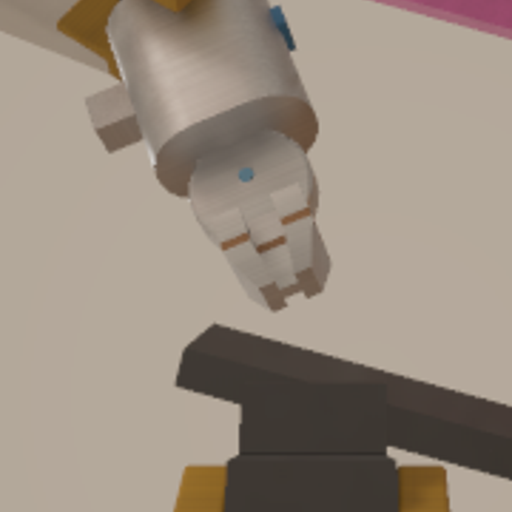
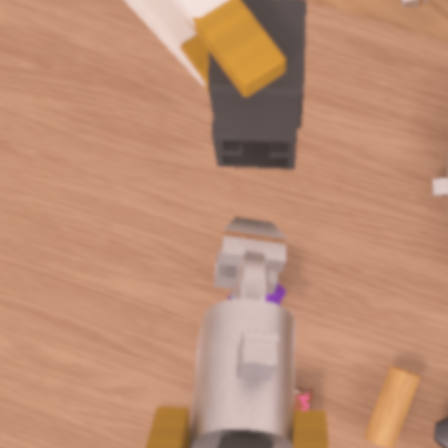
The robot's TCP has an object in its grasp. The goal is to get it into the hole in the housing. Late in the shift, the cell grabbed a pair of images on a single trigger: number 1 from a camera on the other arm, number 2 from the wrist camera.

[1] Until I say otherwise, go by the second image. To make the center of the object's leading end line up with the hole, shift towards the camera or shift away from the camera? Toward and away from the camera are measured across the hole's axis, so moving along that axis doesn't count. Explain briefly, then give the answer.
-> The second image: tip at (250, 229), hole at (255, 154)
The first image: tip at (291, 290), hole at (316, 413)
Let g be the gap along the axis, d the offset away from the second image's camera, and s the offset to the right in the second image
s ≈ -0.4 mm
In the second image it looks 19.5 mm out along the axis: 0.93 g + 0.37 d = 19.5
In the first image it looks -4.6 mm across the axis (right is positive): 1.0 d + 0.08 s = -4.6
Solving: g = 22.8 mm, d = -4.6 mm
Final answer: away

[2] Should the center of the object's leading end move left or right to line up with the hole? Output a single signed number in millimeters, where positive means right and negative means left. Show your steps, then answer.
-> Tip at (250, 229), hole at (255, 154)
Gap along the axis ≈ 22.7 mm
Pushed straight in, it lands at (253, 147)
Its miss has a component of 1.6 px left
Scale that way ≈ 3.73 px/mm
Offset = 1.6 / 3.73 = 0.4 mm
Final answer: 0.4

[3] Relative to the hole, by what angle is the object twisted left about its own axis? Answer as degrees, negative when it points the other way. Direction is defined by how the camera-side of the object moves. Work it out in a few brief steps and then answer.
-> Across its tip, its midline runs from (233, 227) to (268, 232)
Matched to the hole, that would run from (233, 229) to (268, 230)
So it's rolled about 11° right
Final answer: -11

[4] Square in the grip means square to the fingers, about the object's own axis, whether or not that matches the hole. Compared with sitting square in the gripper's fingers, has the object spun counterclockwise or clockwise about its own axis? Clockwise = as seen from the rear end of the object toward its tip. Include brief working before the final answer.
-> Across its tip, its midline runs from (233, 227) to (268, 232)
Square in the fingers, that would run from (233, 229) to (268, 230)
So it's rolled about 11° clockwise
Final answer: clockwise

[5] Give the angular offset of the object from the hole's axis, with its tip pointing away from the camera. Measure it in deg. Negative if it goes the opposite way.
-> 19

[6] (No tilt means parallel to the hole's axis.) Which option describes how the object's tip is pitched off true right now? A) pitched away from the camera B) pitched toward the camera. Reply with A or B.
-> A
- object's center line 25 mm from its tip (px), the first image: (247, 174)
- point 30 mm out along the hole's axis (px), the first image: (319, 254)
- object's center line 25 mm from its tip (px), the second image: (246, 310)
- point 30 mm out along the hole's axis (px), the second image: (251, 261)
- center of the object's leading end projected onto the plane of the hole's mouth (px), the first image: (287, 412)
